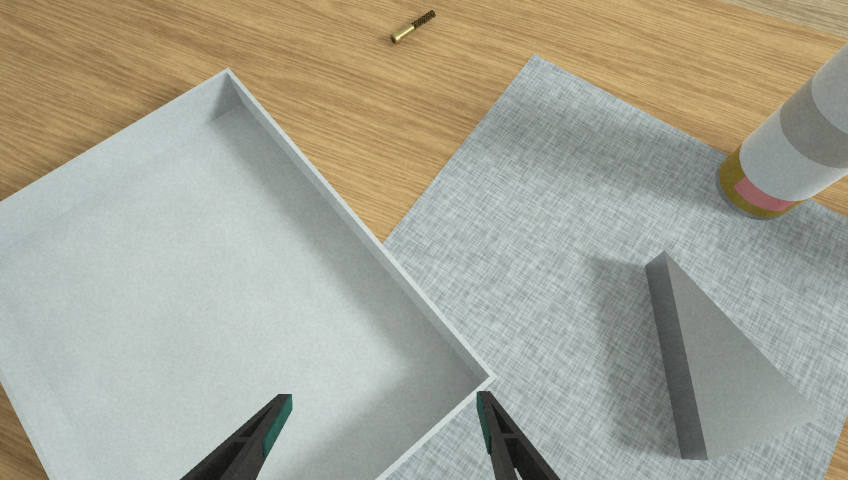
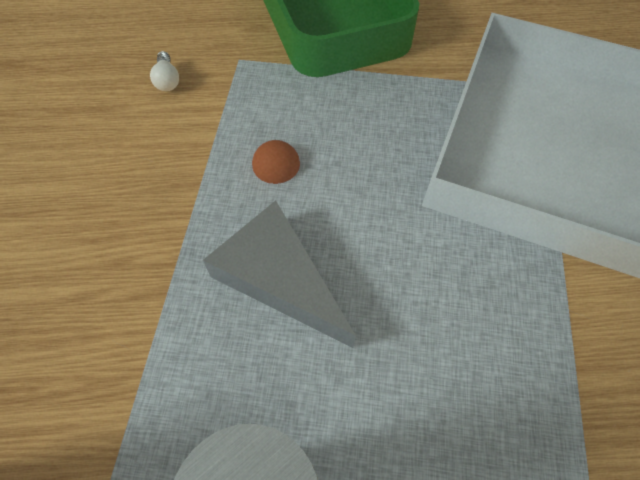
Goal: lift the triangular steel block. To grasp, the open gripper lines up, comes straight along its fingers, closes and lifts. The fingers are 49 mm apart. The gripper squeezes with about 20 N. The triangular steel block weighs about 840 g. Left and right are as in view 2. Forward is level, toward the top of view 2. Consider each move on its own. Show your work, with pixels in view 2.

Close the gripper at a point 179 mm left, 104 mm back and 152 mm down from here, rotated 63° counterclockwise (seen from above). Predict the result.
Open fingertips: [230, 236] and [225, 299]
Their height above the table: 15 mm
Way in: clear.
The fingers overlap it by 17 mm from their tips.
They meet a corner or a slope.
That's too steep for friction to hold.
Answer: It slips out of the fingers as they lift.

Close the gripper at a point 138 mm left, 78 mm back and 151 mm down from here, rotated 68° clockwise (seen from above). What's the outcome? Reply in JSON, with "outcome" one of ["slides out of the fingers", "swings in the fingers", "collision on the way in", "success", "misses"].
Open fingertips: [262, 215] and [312, 252]
Their height above the table: 16 mm
Way in: clear.
The fingers overlap it by 15 mm from their tips.
They meet a corner or a slope.
That's too steep for friction to hold.
Answer: {"outcome": "slides out of the fingers"}
